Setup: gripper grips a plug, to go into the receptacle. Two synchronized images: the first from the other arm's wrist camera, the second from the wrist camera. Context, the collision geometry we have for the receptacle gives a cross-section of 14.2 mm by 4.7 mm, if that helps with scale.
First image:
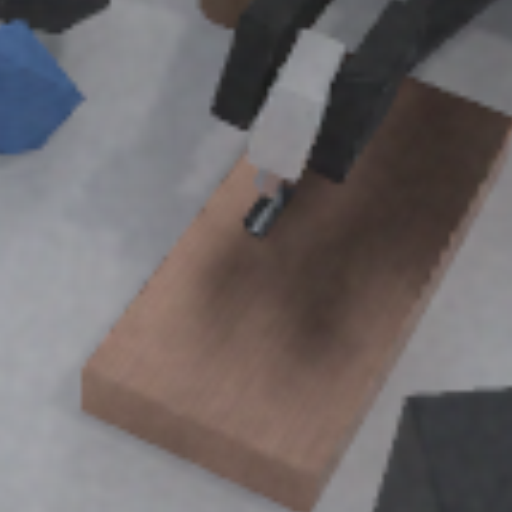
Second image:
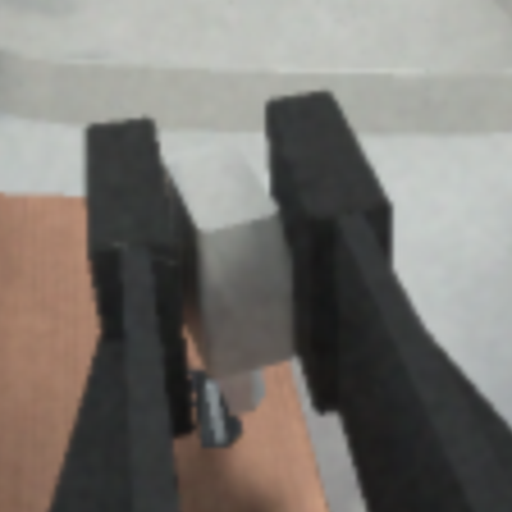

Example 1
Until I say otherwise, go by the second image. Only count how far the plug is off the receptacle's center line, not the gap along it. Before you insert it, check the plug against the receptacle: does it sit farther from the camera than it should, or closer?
Closer
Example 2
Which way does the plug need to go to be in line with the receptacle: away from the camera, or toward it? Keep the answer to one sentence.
It needs to go away from the camera.
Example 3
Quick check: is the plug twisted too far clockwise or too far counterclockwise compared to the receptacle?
counterclockwise
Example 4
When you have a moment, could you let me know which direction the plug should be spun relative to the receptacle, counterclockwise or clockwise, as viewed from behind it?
Clockwise
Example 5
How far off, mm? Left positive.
-1.5 mm
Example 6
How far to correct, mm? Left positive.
1.5 mm
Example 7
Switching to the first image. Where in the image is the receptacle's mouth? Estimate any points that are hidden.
(267, 209)
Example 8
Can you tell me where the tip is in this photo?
(272, 169)
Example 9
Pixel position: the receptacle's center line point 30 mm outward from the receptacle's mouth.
(283, 86)
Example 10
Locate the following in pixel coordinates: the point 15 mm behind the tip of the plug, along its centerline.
(293, 115)
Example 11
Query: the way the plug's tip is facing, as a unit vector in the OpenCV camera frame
[-0.14, 0.56, 0.82]
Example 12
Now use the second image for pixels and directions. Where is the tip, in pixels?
(234, 376)
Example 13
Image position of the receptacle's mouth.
(216, 406)
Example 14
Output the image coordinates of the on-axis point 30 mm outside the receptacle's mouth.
(246, 212)
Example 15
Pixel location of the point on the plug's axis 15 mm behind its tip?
(226, 280)
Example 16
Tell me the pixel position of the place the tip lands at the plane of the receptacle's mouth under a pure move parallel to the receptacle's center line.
(226, 419)
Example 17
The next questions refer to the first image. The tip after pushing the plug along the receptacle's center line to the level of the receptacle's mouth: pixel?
(268, 199)
